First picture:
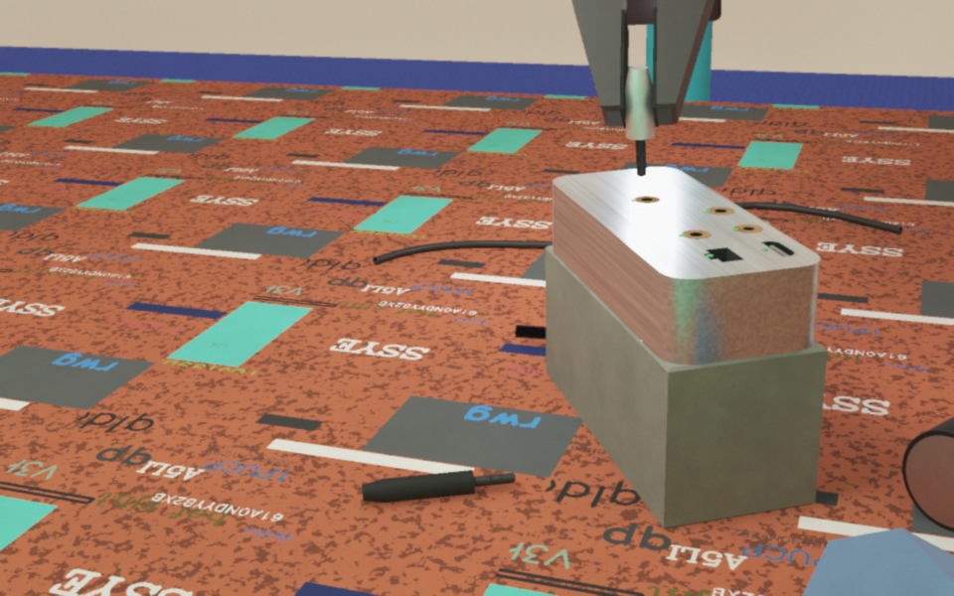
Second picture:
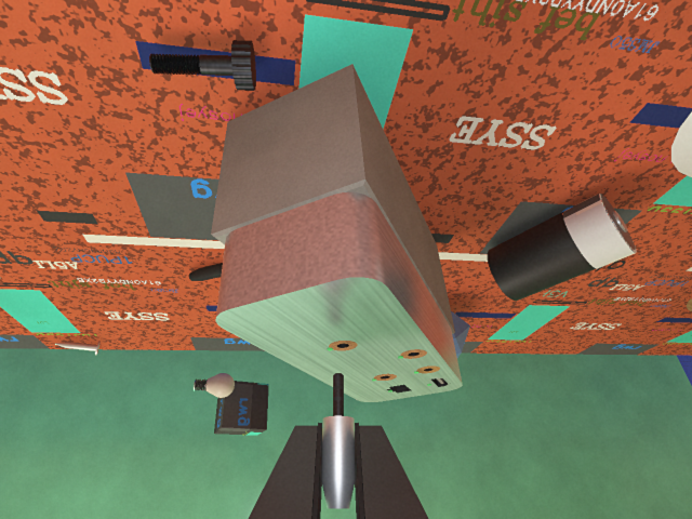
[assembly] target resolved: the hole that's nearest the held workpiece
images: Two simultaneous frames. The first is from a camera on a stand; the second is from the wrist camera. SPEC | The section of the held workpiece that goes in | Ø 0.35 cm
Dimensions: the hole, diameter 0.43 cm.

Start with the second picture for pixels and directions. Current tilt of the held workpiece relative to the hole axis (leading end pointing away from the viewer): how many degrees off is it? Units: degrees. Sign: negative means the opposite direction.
-1
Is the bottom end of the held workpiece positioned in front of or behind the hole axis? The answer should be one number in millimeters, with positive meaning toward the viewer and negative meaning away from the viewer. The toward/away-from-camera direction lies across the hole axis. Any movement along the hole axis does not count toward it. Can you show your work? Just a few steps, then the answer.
The second picture: leading end at [338, 373], hole at [343, 345]
The first picture: leading end at [641, 175], hole at [646, 199]
Let g be the gap along the axis, d the offset away from the second picture's camera, and s the offset to the right in the second picture
s ≈ -2.0 mm
In the second picture it looks 8.9 mm out along the axis: 0.93 g + 0.36 d = 8.9
In the first picture it looks 8.3 mm out along the axis: 0.96 g - 0.28 d - 0.01 s = 8.3
Solving: g = 9.0 mm, d = 1.4 mm
Final answer: -1.4
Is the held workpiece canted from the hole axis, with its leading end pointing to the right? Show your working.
Leading end at [338, 373]
30 mm back along its center line: [338, 477]
If it were straight, that would be at [343, 477]
The difference has a component of 4.9 px to the left
At about 3.48 px/mm, that's 4.9 / 3.48 = 1.4 mm
Its tail end leans asin(1.4 / 30) = 3° that way, so its leading end points to the right
Final answer: Yes
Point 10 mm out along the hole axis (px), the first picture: [647, 172]
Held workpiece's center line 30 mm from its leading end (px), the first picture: [639, 90]
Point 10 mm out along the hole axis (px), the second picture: [344, 375]
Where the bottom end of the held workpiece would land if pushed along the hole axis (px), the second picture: [337, 347]
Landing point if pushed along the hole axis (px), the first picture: [641, 200]
